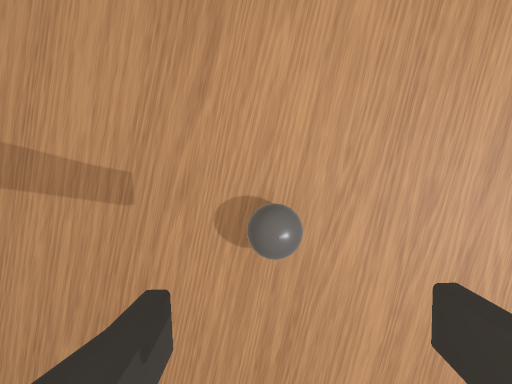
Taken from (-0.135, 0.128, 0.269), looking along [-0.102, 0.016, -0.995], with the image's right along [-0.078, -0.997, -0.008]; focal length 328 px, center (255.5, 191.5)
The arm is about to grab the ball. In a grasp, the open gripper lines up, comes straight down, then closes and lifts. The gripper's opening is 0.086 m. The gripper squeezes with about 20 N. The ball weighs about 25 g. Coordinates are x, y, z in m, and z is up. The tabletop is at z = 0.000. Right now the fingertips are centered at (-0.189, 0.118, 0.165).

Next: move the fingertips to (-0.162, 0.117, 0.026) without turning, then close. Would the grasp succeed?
No
